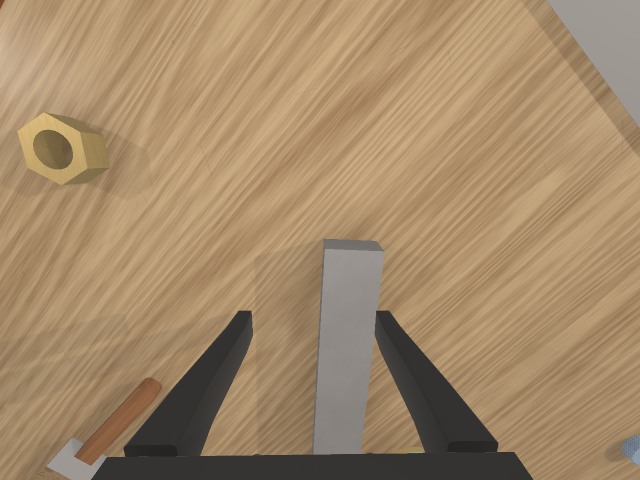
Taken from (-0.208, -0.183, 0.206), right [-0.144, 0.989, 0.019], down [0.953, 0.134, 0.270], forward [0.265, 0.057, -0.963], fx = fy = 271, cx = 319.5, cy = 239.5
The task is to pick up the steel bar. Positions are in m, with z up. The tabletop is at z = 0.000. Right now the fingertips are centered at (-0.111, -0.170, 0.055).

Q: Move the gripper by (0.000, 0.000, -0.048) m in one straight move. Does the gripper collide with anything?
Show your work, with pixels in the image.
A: Path of the gripper's tip: (314, 323) to (314, 289)
Height above the table: 0.055 m to 0.006 m
After 0.029 m, a finger hits the steel bar at (368, 290).
Answer: Yes

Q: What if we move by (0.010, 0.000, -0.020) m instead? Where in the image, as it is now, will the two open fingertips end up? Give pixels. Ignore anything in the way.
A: (257, 319) and (366, 319)

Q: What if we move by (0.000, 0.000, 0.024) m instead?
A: (242, 348) and (384, 347)

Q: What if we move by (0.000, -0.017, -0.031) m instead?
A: (238, 297) and (344, 297)

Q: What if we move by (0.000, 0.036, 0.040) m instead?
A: (307, 377) and (462, 376)

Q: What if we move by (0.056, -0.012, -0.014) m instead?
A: (234, 377) and (340, 376)
